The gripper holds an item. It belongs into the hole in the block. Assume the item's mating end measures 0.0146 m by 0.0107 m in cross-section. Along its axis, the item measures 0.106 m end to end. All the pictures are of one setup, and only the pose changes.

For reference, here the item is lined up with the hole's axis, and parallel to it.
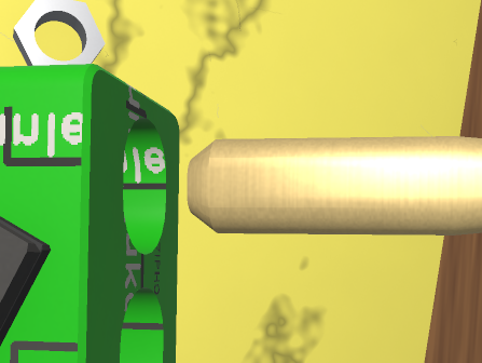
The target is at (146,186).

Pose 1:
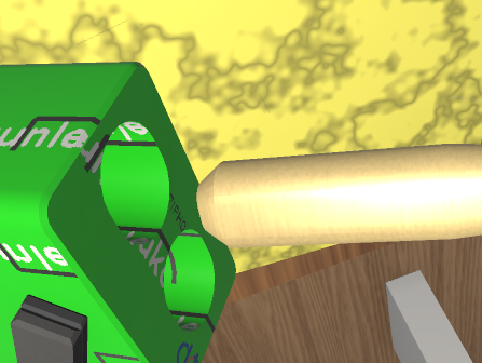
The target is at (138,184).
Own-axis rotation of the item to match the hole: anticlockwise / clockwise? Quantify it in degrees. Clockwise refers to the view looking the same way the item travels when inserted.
anticlockwise, 24 deg

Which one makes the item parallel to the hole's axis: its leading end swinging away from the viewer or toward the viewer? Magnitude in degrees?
away, 3 deg

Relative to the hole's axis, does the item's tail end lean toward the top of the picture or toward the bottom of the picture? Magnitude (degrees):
up, 6 deg

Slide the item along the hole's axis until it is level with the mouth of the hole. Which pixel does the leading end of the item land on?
(148,203)

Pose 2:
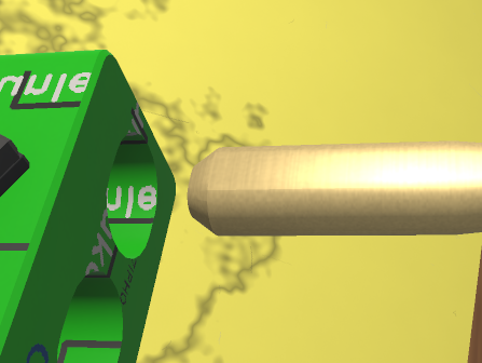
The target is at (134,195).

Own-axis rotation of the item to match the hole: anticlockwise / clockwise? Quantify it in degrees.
0 deg

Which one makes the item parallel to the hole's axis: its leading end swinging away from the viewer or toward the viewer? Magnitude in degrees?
0 deg

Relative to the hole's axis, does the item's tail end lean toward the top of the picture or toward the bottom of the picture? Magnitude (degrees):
0 deg

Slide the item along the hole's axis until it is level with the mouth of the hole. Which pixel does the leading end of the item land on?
(127,192)

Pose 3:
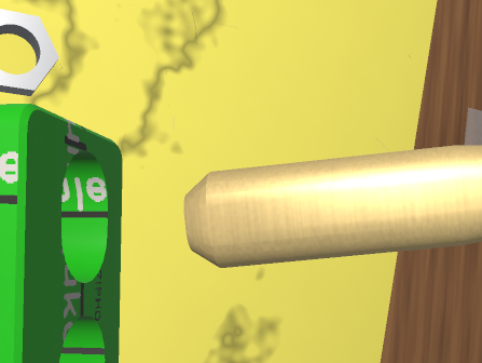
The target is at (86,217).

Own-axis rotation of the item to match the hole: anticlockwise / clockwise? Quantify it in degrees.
clockwise, 5 deg

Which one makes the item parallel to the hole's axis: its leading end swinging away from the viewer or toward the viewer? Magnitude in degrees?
away, 1 deg

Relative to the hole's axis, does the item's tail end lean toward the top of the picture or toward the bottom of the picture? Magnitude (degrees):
up, 6 deg

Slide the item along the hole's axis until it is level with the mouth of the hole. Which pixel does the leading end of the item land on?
(70,221)

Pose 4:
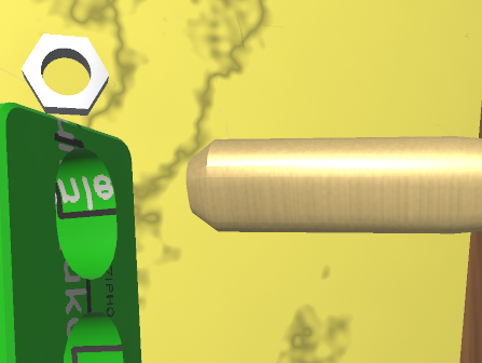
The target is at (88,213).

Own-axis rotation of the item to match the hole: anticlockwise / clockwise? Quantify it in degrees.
clockwise, 30 deg

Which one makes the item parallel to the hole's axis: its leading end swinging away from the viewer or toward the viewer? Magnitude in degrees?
away, 5 deg

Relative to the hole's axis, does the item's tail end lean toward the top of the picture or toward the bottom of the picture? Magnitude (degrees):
down, 5 deg

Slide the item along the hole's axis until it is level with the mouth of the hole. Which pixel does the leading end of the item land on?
(87,196)

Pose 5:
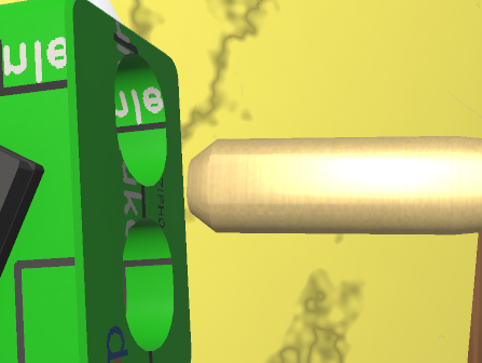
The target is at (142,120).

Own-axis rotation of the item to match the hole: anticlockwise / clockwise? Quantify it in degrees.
anticlockwise, 6 deg

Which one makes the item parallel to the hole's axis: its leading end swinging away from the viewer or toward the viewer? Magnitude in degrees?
away, 4 deg

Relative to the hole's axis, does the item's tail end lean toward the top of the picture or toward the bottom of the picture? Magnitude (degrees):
down, 5 deg

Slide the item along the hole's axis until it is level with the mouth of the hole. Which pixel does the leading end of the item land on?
(140,190)

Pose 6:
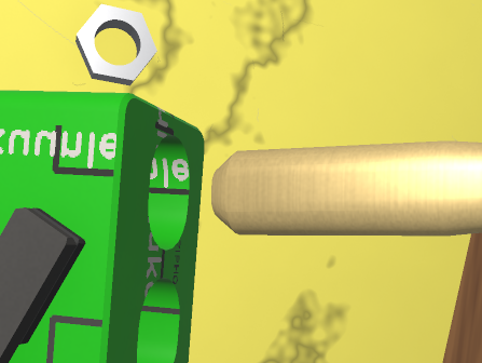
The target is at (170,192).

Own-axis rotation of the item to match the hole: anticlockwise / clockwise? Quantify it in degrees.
0 deg

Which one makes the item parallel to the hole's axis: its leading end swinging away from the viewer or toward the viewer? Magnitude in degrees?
toward, 9 deg

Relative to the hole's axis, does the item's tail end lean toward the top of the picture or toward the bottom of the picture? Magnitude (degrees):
up, 4 deg

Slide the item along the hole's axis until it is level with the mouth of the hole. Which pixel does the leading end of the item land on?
(157,189)

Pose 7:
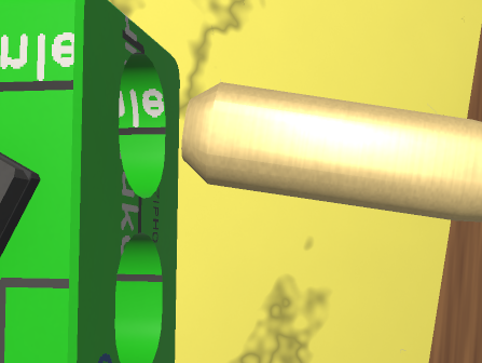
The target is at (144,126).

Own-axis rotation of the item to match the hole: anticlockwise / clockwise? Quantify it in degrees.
0 deg

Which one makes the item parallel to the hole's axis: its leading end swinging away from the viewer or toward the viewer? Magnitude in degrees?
away, 8 deg

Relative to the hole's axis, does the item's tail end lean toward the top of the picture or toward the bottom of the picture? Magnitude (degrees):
down, 9 deg

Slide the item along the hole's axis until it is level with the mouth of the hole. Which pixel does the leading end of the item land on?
(136,130)
